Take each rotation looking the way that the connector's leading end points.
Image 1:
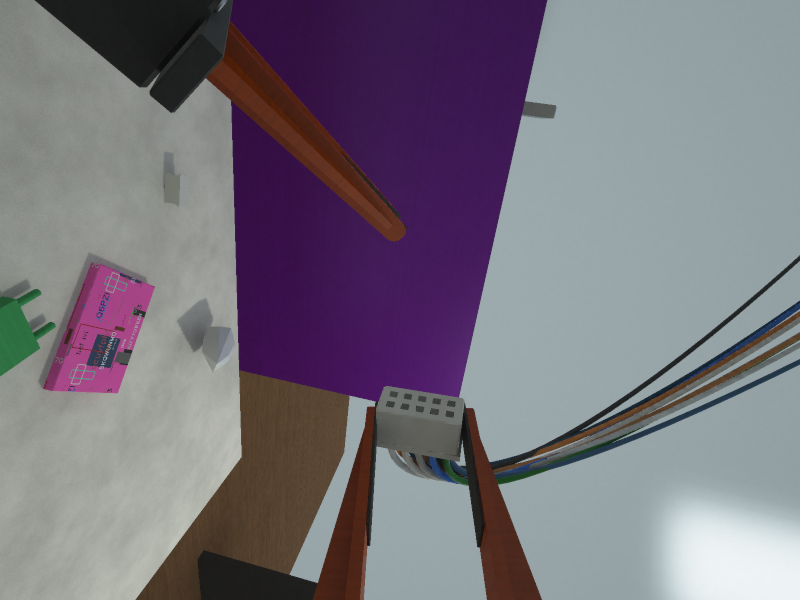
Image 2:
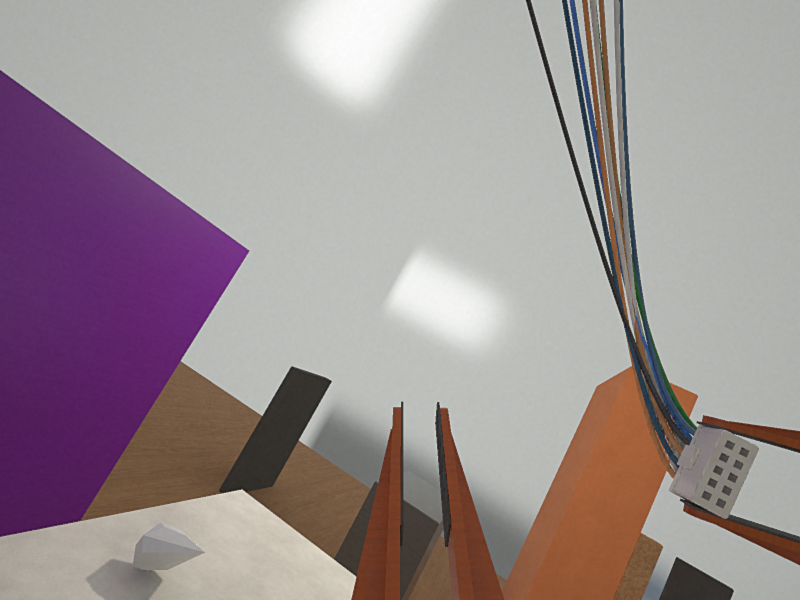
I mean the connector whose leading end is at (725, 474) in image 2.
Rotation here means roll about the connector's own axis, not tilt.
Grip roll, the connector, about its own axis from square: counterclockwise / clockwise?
Counterclockwise

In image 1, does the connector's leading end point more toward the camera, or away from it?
Toward

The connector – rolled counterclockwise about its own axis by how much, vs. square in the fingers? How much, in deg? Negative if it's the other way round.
12
